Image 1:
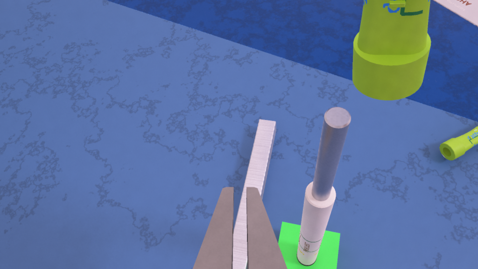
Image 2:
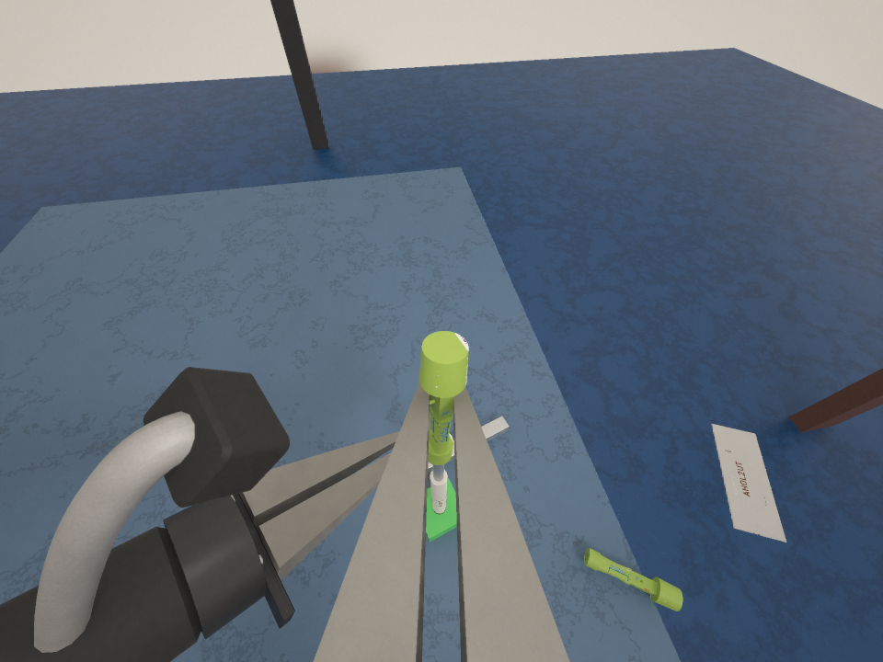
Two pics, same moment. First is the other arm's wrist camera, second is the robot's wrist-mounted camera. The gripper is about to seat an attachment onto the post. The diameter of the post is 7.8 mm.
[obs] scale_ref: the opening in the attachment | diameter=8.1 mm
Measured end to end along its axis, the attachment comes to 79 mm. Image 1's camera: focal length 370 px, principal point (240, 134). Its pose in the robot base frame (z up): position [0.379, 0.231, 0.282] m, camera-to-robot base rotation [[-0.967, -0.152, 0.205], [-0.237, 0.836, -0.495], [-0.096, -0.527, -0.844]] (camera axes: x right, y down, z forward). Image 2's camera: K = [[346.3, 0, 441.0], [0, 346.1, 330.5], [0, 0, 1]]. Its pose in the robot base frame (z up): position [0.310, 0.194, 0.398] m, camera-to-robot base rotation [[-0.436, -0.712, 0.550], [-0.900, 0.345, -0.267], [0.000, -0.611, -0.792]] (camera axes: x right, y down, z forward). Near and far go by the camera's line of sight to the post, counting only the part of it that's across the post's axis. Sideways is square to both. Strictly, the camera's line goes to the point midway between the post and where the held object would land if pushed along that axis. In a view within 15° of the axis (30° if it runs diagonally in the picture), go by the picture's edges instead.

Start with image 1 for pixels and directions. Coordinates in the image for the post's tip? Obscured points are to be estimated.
(337, 116)

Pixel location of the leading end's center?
(386, 77)

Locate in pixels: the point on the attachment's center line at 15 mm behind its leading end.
(393, 22)

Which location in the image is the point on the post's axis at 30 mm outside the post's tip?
(354, 41)

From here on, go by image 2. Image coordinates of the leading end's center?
(437, 451)

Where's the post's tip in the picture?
(438, 449)

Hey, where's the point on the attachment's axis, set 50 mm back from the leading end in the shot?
(441, 393)

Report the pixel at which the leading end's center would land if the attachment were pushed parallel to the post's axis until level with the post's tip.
(438, 465)

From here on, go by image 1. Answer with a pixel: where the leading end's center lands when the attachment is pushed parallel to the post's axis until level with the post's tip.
(366, 132)

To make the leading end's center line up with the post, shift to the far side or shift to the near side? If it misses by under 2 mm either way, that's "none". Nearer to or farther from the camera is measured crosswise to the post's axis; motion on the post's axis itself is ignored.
Far side

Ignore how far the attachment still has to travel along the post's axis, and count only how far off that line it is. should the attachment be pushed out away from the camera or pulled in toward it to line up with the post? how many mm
pushed out away from the camera, 2.8 mm

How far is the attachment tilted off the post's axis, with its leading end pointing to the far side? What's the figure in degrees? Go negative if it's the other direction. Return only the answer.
-6

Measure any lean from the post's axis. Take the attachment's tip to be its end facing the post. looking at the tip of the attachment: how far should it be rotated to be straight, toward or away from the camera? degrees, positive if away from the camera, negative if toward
+6°

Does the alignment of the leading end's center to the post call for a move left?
Yes

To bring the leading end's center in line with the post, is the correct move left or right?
Left

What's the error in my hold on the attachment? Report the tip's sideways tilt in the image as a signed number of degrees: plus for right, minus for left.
9°
